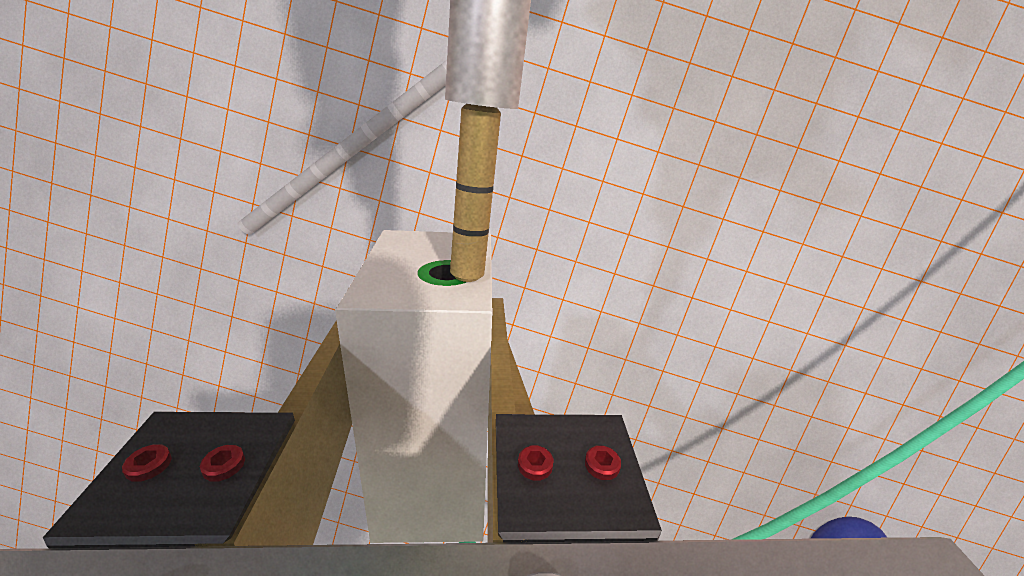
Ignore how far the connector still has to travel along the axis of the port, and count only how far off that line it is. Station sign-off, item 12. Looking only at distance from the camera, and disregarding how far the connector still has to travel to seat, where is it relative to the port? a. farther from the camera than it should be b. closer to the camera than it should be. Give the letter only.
b
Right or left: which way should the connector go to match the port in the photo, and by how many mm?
Left, 3.7 mm
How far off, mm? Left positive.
-3.7 mm
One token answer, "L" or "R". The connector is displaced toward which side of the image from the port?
R
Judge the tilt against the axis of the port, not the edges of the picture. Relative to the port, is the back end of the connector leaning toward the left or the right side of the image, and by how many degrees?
Toward the right side, 4 degrees
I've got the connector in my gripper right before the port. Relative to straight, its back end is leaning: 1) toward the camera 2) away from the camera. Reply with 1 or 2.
2
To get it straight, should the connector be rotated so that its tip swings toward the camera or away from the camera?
Away from the camera
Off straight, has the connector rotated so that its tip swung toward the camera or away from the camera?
Toward the camera
